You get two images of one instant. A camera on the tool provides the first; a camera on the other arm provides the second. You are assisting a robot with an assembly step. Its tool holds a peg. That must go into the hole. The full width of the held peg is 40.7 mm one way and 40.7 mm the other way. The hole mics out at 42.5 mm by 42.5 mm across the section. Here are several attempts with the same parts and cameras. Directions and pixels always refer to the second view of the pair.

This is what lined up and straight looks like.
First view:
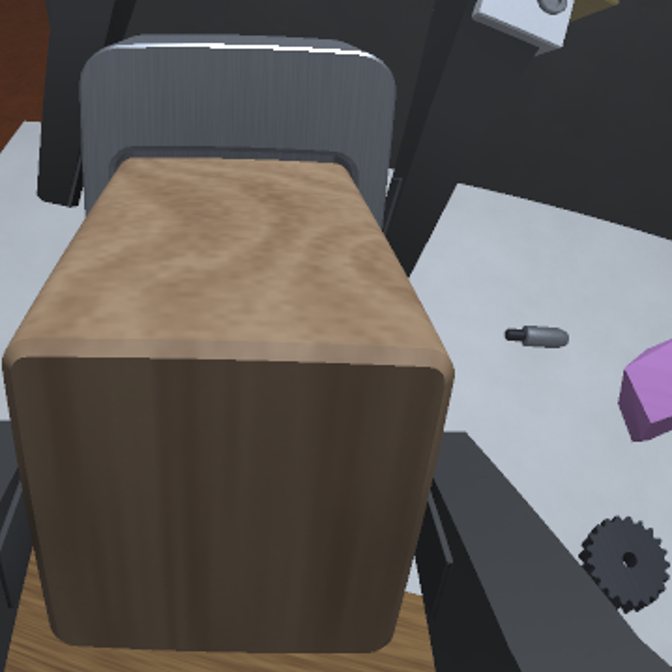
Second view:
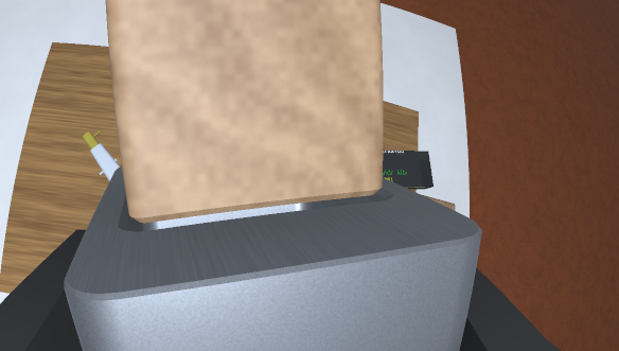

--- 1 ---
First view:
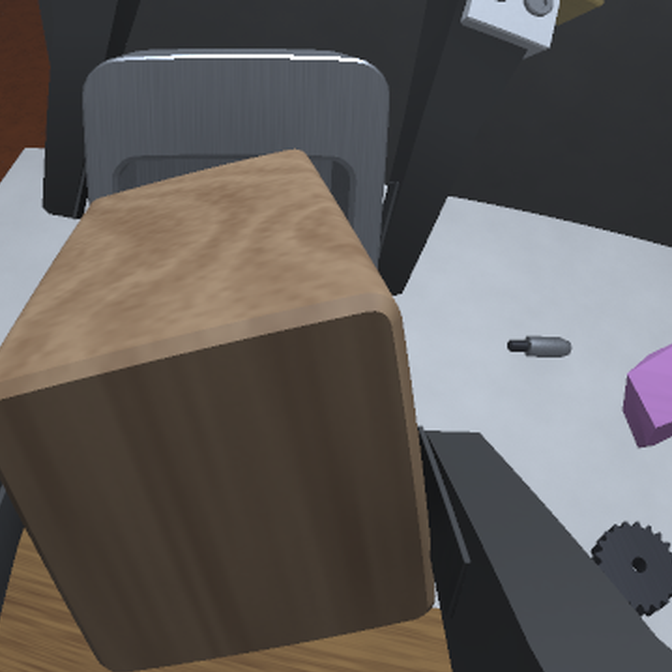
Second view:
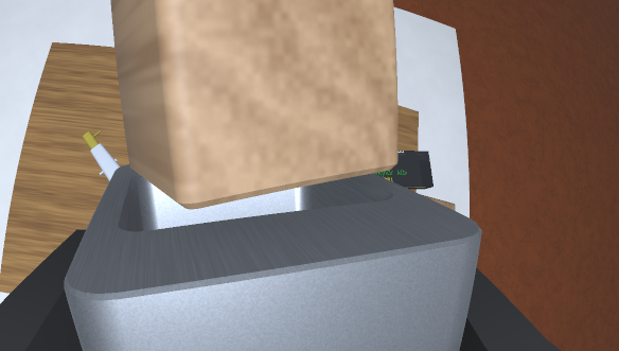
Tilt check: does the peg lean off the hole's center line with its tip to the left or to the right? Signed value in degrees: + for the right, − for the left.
1
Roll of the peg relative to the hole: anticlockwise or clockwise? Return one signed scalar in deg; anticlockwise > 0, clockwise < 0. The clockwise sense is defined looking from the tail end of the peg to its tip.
14
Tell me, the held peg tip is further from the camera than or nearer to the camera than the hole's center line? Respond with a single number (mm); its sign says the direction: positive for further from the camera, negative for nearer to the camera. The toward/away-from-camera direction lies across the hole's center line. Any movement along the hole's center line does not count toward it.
0.5
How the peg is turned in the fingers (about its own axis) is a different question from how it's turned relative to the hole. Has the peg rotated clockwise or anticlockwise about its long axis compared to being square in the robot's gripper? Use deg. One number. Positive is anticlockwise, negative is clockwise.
16
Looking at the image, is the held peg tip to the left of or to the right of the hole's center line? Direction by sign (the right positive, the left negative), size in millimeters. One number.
2.2
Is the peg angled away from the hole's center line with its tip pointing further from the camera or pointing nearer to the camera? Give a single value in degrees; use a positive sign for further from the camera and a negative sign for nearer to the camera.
0
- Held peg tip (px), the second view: (251, 167)
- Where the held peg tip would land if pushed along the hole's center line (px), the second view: (252, 179)

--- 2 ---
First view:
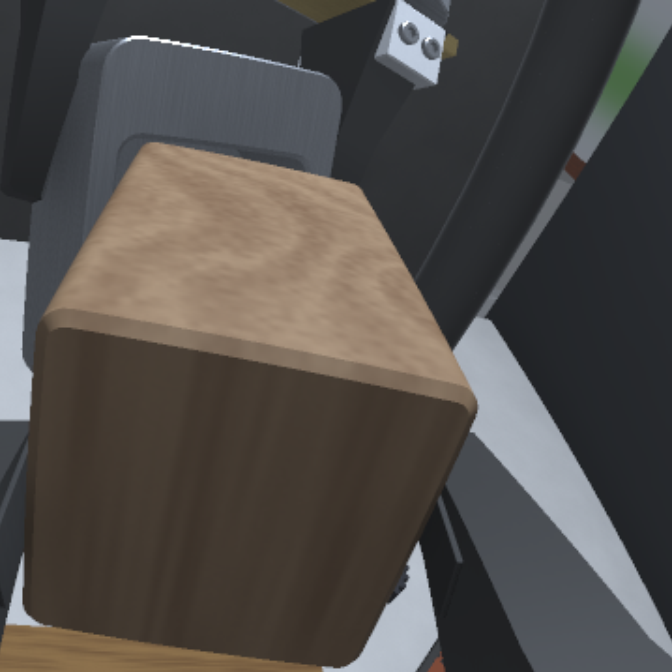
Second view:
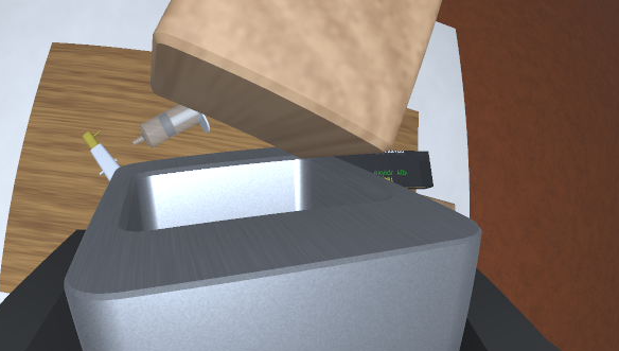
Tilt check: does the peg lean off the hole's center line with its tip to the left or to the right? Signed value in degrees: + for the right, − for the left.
-26
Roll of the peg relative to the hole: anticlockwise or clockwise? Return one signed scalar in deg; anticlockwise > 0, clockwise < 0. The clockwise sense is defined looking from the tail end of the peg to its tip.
-1
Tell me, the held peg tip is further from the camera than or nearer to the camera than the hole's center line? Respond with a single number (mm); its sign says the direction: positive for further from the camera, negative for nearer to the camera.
0.2
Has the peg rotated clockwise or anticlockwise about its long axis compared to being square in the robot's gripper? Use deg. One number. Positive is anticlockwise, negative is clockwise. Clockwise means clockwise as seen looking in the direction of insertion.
-10
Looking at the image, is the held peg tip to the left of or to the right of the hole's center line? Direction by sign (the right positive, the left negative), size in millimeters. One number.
2.4
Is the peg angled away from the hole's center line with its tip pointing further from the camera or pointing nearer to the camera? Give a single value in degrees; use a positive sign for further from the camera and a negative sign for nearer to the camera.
-18
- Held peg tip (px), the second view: (249, 114)
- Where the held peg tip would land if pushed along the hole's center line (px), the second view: (253, 180)

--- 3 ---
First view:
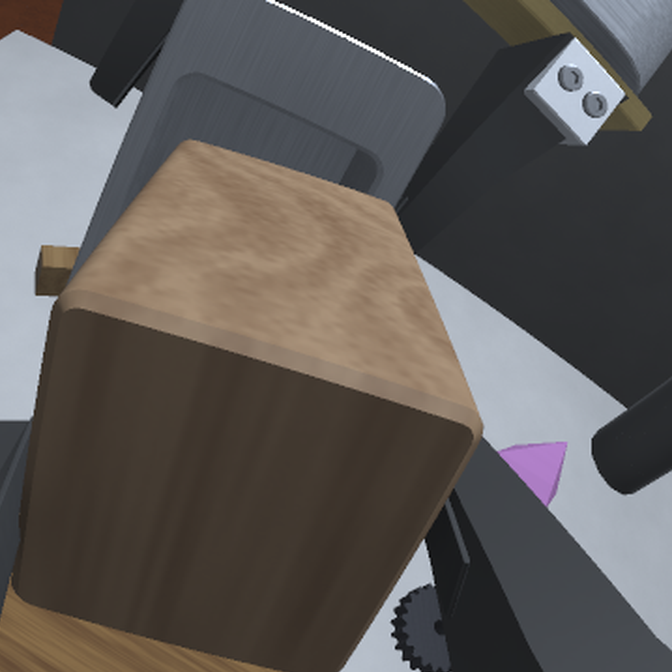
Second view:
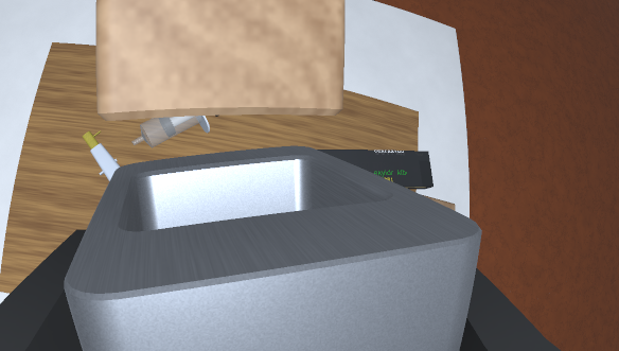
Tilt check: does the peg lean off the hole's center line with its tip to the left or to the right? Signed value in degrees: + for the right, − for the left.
-4
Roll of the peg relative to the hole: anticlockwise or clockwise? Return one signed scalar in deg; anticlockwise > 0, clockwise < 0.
8
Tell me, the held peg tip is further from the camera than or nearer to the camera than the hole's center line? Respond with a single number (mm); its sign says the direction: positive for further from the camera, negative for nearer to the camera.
4.6
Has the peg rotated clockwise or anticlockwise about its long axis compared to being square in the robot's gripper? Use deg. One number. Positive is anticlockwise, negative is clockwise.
-15
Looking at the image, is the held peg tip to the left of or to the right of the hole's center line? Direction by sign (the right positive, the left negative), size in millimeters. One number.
-6.4
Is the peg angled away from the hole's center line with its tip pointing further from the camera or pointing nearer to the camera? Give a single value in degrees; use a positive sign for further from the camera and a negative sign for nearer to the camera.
-2
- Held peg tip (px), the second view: (202, 111)
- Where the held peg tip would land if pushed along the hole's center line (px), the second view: (208, 178)

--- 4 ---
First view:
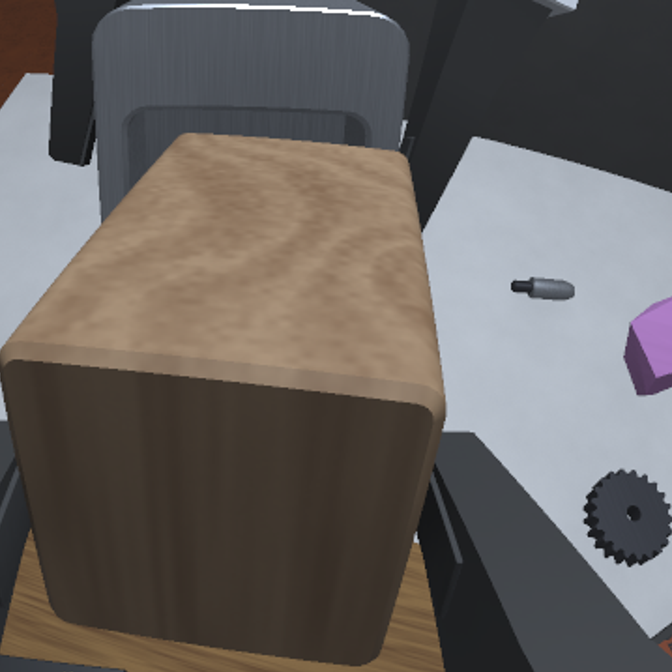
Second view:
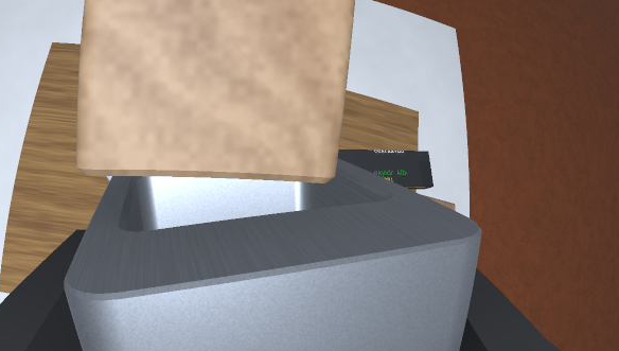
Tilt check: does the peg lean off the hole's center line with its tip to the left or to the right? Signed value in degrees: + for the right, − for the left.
-9
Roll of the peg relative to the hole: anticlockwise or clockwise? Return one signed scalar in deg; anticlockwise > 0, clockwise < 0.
0
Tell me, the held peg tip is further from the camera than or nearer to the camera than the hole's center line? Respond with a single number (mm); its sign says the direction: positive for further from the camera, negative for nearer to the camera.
1.4
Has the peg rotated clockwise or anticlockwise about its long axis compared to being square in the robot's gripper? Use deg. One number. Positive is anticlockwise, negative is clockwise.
0
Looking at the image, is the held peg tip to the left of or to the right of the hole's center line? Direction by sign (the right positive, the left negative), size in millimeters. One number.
-7.7
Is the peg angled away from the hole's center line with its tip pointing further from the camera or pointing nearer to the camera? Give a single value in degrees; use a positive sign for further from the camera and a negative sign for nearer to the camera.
-1
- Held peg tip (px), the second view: (199, 158)
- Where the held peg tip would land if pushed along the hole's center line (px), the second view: (201, 183)
